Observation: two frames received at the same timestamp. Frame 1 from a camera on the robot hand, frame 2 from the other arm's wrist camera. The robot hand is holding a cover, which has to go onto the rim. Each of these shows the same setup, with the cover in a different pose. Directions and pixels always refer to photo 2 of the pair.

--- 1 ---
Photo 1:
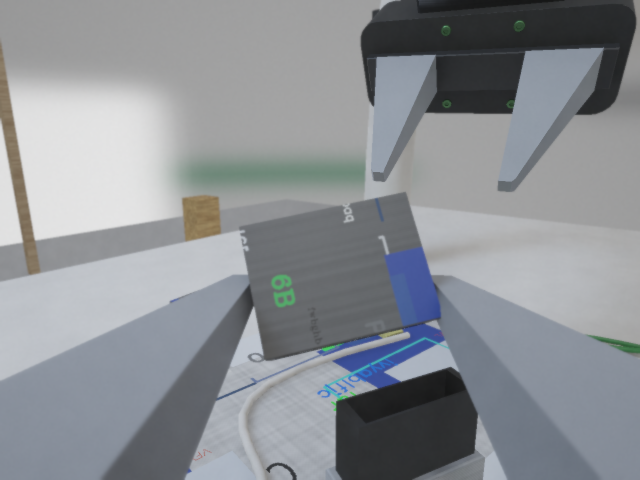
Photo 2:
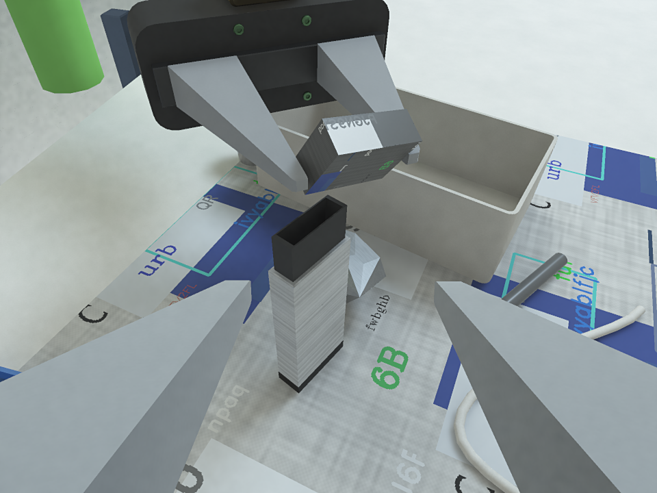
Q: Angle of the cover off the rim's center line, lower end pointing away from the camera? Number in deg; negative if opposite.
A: +21
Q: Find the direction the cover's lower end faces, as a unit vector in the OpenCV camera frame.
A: [-0.42, 0.36, 0.83]

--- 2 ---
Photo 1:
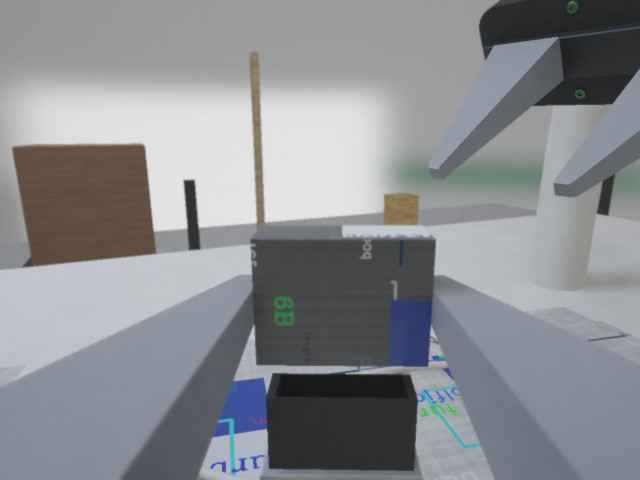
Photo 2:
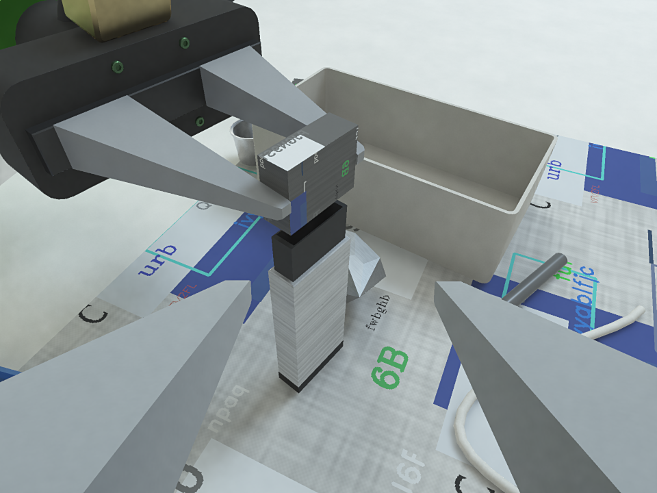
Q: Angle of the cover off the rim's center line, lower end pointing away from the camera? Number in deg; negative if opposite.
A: 0
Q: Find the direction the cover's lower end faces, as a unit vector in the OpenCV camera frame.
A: [-0.02, 0.71, 0.71]

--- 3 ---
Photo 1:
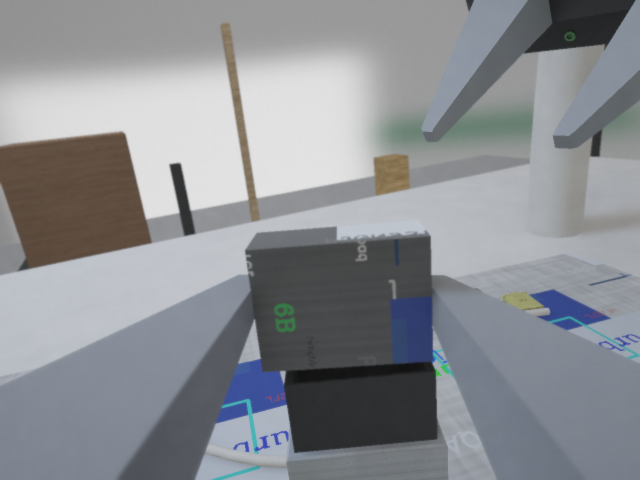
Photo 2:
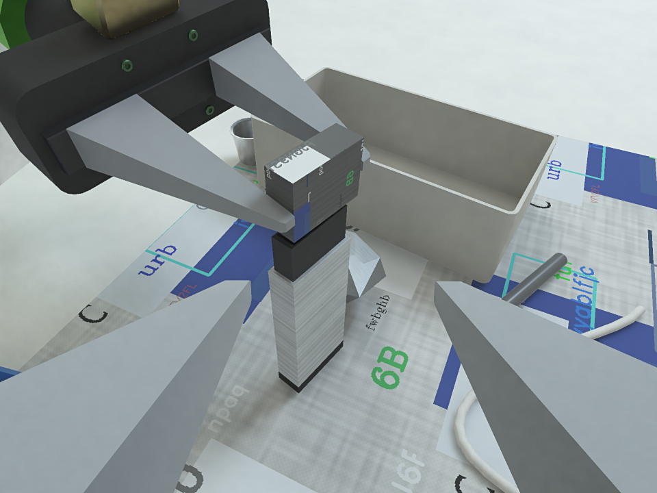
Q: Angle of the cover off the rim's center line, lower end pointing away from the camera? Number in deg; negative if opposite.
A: +2
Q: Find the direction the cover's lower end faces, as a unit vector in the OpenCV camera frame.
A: [-0.04, 0.68, 0.73]

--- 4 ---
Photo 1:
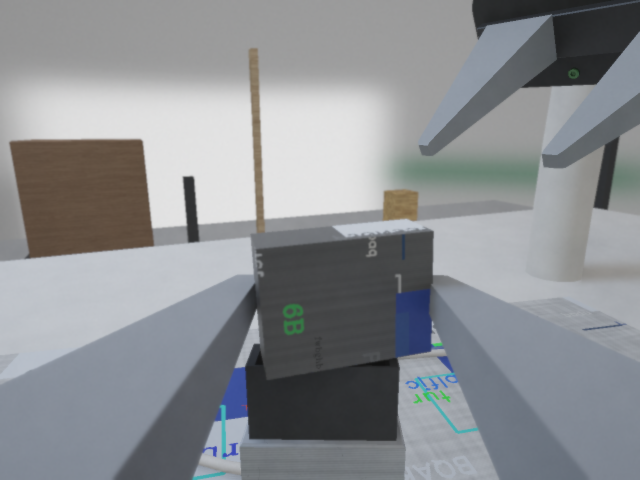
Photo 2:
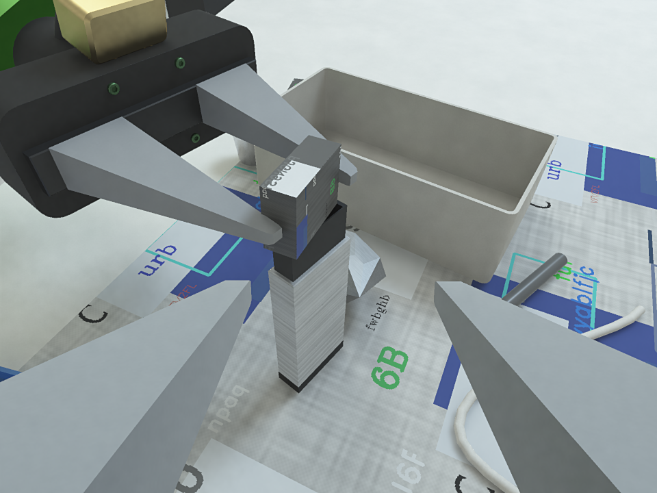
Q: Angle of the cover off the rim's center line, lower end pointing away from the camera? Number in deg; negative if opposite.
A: -2
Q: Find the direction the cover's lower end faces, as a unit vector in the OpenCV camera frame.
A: [-0.05, 0.73, 0.69]

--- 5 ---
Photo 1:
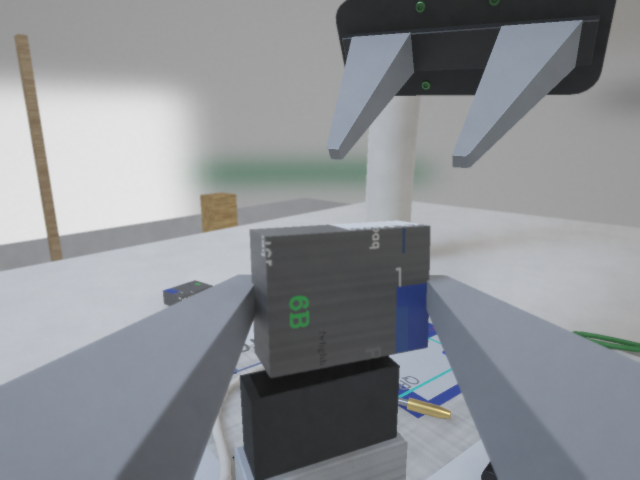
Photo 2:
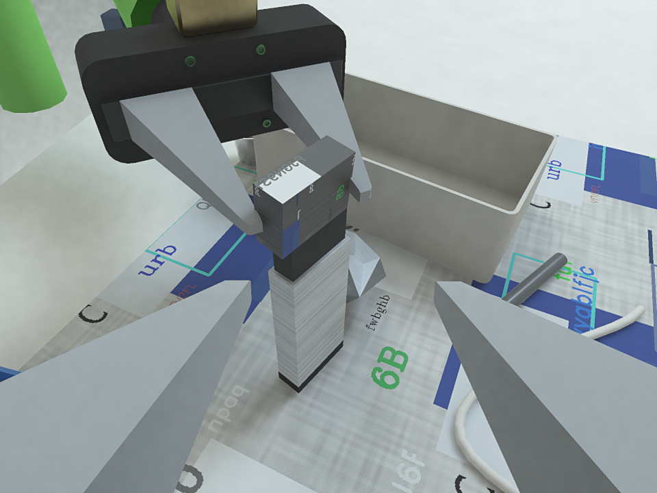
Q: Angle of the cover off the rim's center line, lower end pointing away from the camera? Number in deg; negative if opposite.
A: +5
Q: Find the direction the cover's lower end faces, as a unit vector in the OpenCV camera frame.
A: [-0.08, 0.64, 0.76]

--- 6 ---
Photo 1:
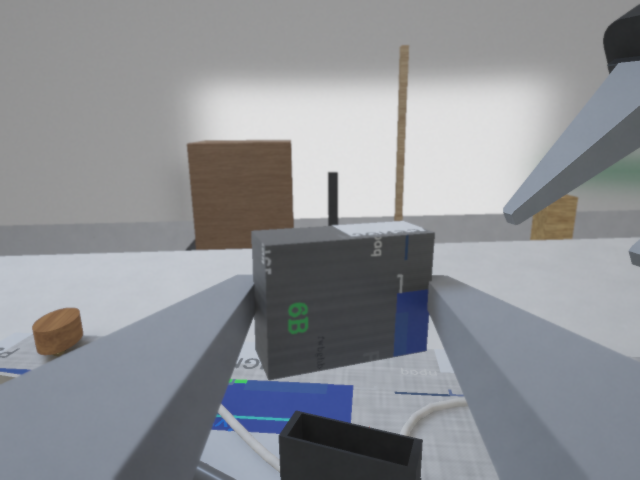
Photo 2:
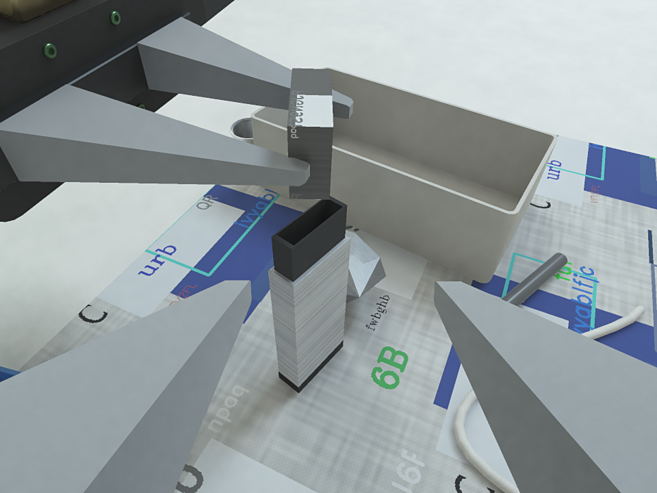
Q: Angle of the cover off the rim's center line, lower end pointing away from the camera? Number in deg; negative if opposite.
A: +1
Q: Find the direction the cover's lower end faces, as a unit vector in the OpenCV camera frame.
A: [-0.04, 0.69, 0.72]
